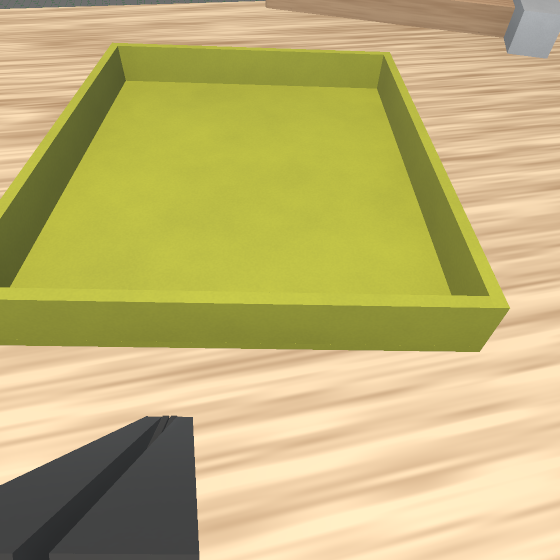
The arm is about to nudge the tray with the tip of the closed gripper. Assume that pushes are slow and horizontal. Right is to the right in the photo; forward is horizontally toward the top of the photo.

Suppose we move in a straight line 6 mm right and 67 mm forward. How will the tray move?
It slides along with almost no turn.

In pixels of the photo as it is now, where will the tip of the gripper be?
(223, 224)

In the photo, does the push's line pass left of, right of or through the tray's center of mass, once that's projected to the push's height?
Through it

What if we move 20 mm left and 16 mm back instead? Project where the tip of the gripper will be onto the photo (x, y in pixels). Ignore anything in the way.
(51, 500)

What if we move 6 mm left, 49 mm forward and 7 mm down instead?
(182, 277)
